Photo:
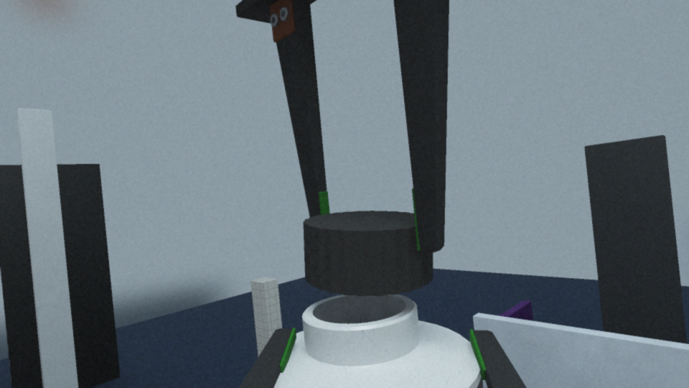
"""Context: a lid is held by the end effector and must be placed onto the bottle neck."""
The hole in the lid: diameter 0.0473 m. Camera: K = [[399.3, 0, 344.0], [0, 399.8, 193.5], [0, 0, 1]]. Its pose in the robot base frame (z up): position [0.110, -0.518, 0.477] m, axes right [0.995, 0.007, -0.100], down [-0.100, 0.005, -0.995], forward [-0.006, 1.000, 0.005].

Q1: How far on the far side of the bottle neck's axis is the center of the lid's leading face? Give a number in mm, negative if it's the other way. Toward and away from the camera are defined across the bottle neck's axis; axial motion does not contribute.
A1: 4

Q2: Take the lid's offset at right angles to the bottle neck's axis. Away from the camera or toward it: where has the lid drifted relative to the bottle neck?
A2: Away from it

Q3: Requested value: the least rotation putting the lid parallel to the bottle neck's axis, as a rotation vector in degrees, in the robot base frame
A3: [-4, -4, 0]

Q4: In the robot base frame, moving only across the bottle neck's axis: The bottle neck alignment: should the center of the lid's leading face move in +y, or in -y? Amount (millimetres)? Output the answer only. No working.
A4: -y, 4 mm

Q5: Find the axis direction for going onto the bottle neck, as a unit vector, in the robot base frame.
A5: [-0.01, 0.02, -1.00]

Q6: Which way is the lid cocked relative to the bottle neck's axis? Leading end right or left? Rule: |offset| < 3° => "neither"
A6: left

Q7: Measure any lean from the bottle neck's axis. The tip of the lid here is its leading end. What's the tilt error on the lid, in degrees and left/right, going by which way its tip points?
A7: 4° left

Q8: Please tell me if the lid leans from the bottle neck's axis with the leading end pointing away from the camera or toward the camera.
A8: away

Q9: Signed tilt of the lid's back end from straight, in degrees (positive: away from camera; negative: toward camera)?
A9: -4°

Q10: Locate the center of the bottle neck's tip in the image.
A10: (359, 307)

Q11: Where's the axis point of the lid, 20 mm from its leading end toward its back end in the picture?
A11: (367, 225)

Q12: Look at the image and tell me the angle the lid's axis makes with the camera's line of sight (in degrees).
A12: 73°

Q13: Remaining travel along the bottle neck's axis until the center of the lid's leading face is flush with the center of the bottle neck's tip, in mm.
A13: 12 mm

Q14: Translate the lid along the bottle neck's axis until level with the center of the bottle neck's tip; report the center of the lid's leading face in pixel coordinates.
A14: (371, 303)

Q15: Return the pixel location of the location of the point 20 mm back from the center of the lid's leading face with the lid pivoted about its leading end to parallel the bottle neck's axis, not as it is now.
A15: (364, 225)

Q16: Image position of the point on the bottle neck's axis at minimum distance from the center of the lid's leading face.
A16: (356, 277)

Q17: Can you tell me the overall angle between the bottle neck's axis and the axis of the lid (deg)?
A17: 6°
